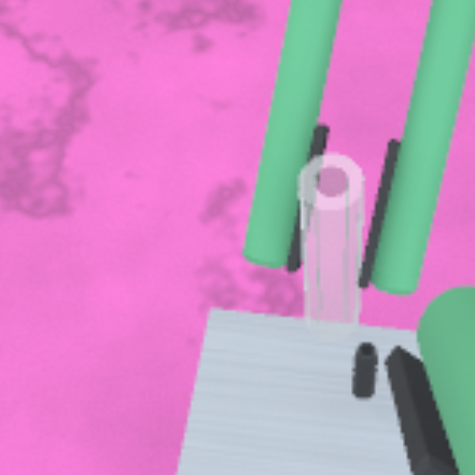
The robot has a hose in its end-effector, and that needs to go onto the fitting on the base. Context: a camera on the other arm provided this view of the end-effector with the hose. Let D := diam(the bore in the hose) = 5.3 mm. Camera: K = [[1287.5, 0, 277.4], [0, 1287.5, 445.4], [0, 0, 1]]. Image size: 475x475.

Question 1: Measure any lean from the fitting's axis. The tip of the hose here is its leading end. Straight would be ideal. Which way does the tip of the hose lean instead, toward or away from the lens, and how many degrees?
Away from the lens, 8°
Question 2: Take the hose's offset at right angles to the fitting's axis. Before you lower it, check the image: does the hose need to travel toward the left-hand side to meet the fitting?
No
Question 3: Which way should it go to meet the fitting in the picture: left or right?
Right
